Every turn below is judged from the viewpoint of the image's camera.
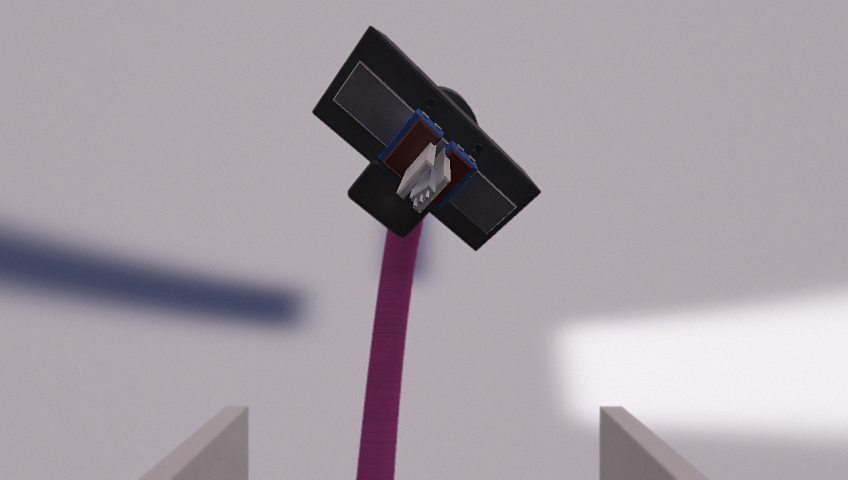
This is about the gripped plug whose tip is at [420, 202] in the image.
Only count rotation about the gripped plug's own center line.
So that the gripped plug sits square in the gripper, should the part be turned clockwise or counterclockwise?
Counterclockwise
